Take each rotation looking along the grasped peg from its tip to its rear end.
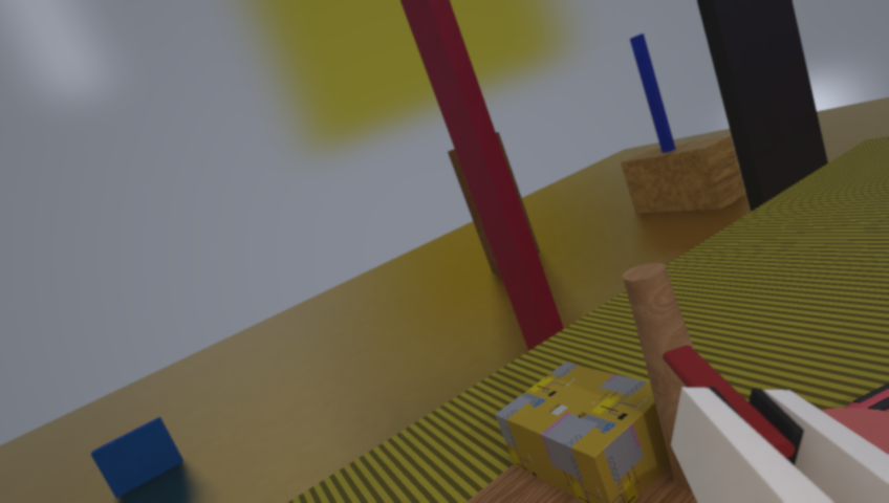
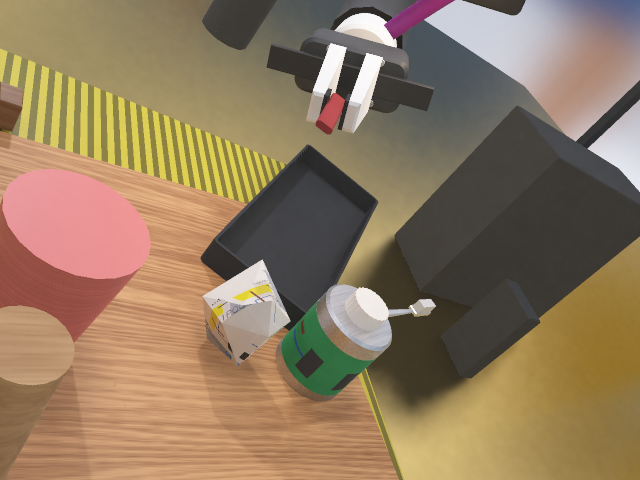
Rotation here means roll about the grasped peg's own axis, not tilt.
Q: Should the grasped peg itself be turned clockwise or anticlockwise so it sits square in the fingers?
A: Anticlockwise
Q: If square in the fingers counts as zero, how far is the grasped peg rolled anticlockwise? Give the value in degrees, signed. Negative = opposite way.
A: -23
